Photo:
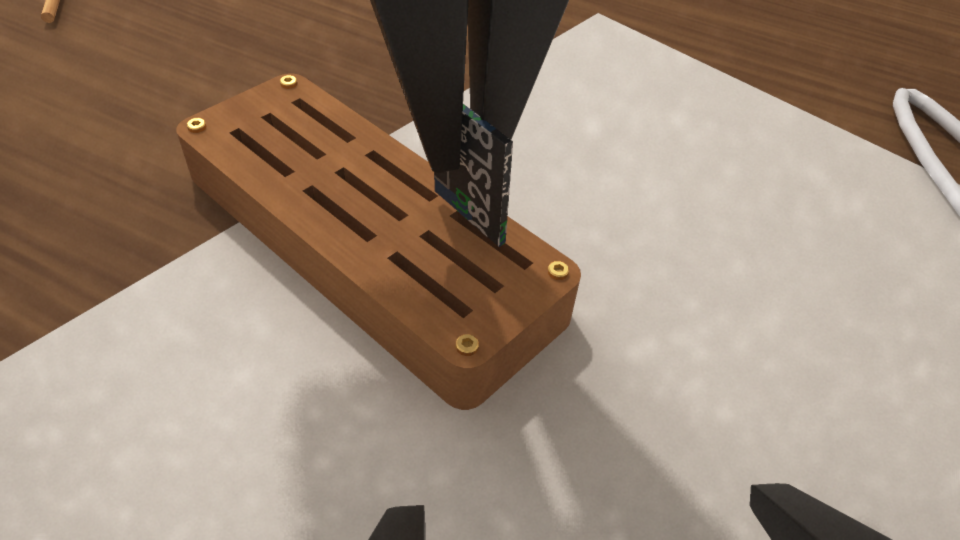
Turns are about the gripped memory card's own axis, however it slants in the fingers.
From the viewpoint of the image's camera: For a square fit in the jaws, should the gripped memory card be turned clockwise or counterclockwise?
clockwise
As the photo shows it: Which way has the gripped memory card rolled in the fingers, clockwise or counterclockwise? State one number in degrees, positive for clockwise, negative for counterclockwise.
-23
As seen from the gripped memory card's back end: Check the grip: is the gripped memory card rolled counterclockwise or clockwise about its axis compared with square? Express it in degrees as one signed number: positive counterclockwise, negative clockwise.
23
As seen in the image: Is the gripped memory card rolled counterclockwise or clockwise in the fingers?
counterclockwise
